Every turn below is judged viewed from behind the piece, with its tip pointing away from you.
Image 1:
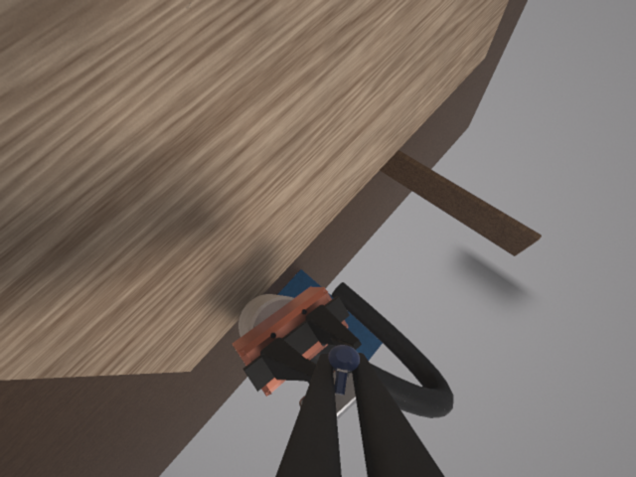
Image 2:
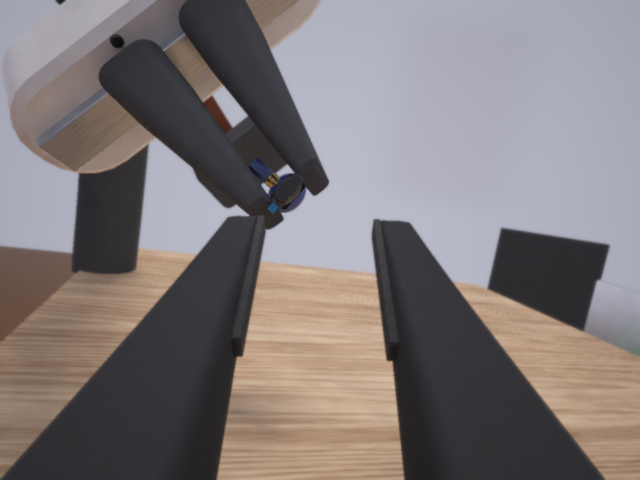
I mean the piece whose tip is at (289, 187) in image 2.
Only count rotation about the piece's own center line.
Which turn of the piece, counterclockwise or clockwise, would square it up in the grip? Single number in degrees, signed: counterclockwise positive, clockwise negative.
11.9

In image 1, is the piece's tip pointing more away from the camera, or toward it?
Away
